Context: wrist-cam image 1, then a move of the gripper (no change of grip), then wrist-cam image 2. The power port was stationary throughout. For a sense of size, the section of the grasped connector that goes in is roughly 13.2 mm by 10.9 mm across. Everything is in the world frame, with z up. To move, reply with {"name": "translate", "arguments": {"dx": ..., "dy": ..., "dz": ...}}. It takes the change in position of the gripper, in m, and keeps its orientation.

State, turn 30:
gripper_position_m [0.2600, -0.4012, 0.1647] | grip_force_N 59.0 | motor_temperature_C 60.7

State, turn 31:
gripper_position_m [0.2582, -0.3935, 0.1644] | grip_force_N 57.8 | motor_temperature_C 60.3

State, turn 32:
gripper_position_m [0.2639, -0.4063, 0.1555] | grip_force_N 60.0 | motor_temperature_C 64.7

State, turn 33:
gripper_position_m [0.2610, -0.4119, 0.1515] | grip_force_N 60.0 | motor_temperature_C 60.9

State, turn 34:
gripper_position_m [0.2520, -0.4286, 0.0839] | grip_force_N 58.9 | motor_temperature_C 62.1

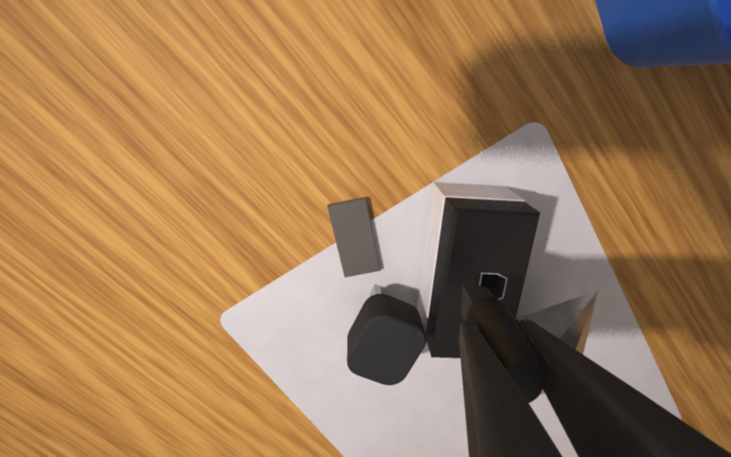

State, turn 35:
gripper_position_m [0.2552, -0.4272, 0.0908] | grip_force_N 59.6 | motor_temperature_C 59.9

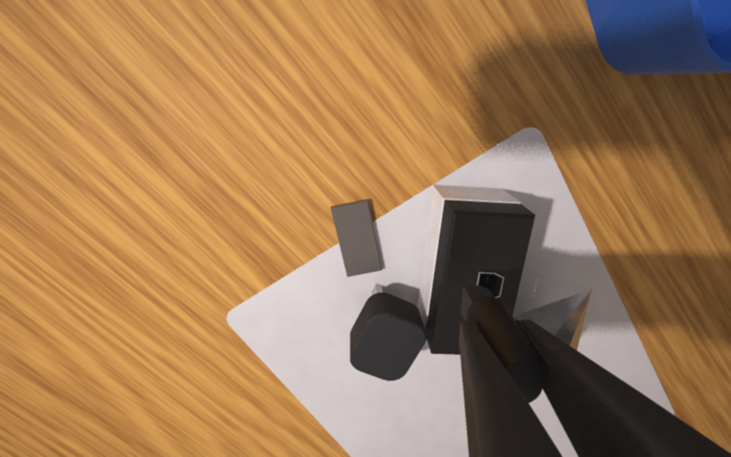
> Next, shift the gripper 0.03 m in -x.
{"name": "translate", "arguments": {"dx": -0.0300, "dy": 0.0000, "dz": 0.0000}}
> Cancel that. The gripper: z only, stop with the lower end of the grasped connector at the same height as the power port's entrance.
{"name": "translate", "arguments": {"dx": 0.0000, "dy": 0.0000, "dz": -0.0207}}
